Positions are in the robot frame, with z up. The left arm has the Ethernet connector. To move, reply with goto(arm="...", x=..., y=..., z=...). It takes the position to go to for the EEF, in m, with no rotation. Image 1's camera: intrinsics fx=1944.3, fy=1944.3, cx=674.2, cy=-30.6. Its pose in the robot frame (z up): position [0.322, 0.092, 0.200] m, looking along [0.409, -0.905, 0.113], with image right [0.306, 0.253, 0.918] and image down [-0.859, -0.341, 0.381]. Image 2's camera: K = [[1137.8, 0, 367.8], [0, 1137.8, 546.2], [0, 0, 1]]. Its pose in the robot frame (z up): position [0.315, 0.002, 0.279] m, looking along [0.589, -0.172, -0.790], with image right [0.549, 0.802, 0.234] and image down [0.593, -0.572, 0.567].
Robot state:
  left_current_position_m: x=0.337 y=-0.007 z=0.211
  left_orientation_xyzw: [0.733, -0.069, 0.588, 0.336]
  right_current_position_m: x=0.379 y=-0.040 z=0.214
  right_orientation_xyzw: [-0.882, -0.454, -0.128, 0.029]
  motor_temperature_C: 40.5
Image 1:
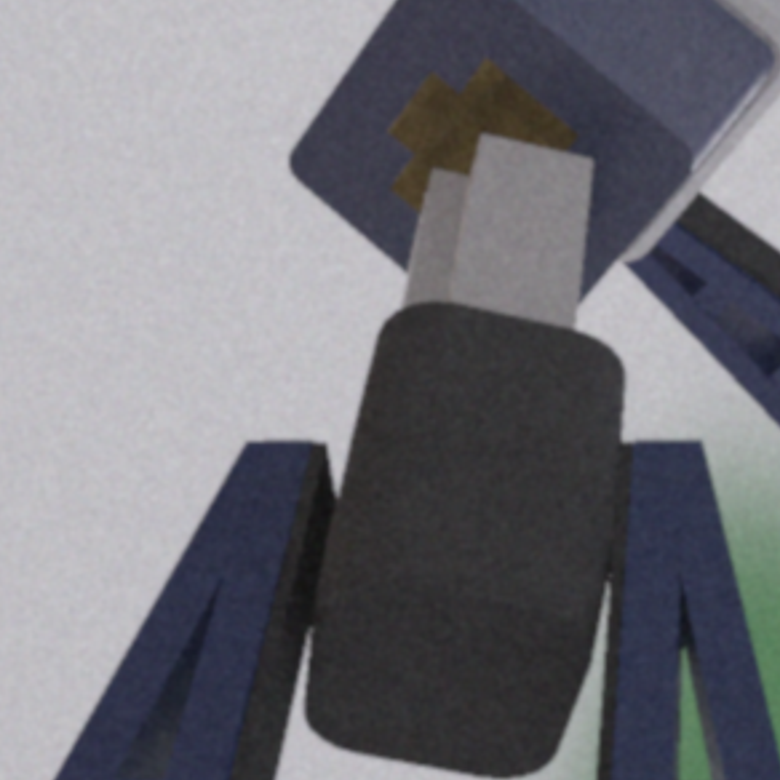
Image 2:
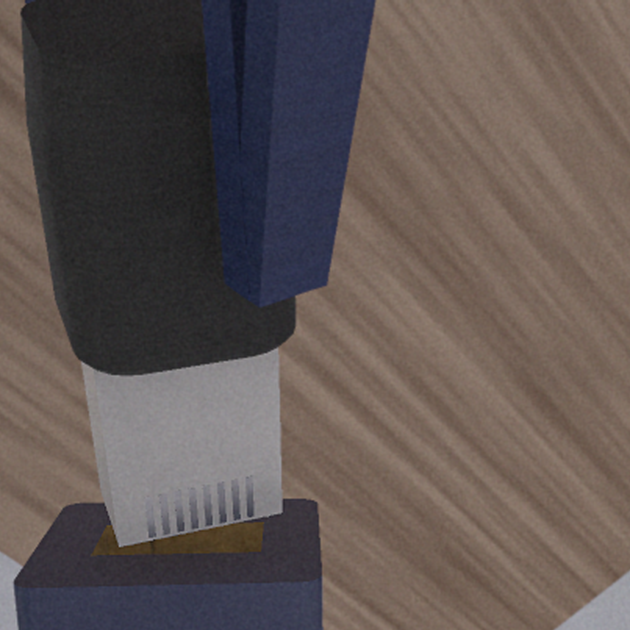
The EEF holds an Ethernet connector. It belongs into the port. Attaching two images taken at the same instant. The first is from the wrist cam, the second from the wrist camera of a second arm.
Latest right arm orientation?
[-0.882, -0.454, -0.128, 0.029]
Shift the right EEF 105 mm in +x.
goto(arm="right", x=0.484, y=-0.040, z=0.214)
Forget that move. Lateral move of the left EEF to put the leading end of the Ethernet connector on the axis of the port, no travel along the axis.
goto(arm="left", x=0.338, y=-0.008, z=0.207)
